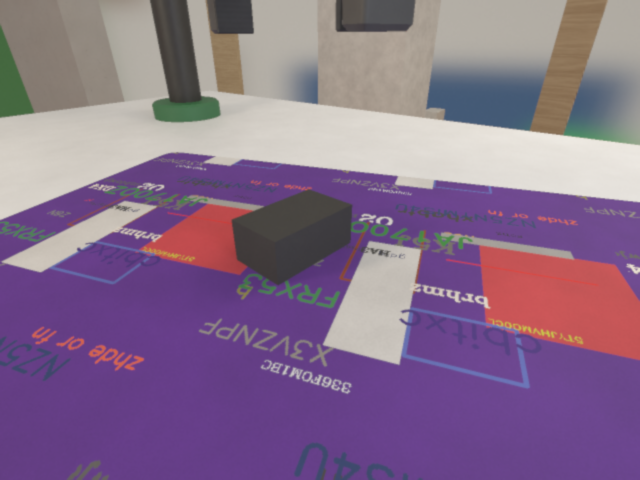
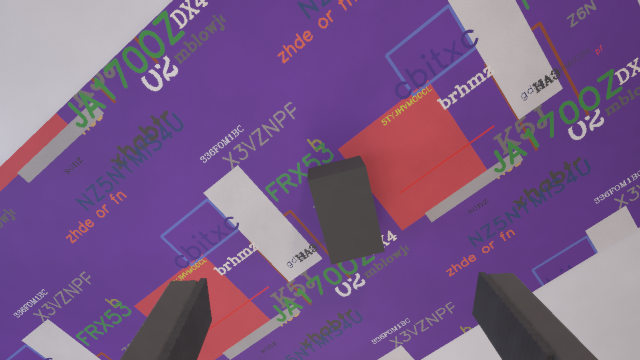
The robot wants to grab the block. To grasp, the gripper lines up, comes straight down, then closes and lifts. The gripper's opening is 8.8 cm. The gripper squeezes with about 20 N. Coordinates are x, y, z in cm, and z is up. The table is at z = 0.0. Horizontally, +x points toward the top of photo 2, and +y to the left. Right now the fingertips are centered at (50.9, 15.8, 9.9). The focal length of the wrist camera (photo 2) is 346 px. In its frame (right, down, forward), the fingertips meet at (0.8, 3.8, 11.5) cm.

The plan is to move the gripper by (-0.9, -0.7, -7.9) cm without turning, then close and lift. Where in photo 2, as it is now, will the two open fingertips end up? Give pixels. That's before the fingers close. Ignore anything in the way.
(263, 221) and (420, 218)

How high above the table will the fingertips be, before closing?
2.0 cm

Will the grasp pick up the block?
Yes
